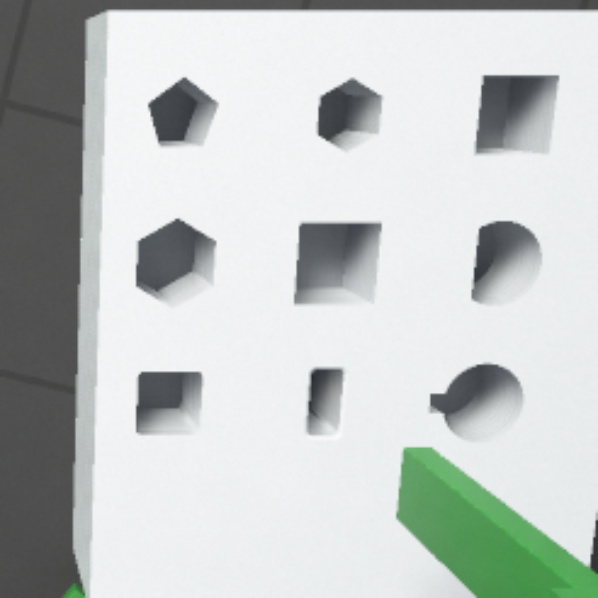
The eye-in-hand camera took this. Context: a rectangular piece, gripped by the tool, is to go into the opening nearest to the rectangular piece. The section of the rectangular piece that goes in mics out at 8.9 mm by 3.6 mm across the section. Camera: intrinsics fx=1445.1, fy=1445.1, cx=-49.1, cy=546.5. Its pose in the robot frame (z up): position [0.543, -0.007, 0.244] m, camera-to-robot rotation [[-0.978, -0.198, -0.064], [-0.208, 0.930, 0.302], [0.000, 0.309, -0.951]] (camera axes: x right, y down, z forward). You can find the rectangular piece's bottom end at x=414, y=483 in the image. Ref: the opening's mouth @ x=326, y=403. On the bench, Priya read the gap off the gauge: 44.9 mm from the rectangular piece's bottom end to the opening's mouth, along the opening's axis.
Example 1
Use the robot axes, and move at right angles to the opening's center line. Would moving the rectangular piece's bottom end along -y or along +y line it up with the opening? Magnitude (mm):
0.1 mm -y

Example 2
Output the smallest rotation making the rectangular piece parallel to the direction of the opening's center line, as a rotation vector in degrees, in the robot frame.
[0, 0, 0]

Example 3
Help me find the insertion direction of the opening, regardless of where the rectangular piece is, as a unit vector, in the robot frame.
[0.00, 0.00, -1.00]

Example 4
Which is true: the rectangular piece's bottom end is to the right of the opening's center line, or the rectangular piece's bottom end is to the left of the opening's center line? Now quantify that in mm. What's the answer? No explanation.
0.5 mm left

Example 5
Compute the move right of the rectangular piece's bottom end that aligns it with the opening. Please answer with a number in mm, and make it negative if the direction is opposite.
+0.5

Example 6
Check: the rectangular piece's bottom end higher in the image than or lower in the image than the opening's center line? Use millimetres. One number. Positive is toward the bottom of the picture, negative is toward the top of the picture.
-0.1

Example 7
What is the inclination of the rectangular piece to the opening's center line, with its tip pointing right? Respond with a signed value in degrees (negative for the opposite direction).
0

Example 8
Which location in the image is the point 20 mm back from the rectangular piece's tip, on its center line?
x=472, y=534

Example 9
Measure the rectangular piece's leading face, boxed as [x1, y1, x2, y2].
[396, 447, 433, 519]

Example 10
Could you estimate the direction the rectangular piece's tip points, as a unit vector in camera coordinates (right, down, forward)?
[0.00, -0.31, 0.95]

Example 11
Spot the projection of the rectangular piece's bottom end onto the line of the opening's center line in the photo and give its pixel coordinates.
x=419, y=484

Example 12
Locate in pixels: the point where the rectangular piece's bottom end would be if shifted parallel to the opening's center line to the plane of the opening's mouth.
x=322, y=403

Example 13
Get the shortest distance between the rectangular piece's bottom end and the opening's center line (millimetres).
0.5
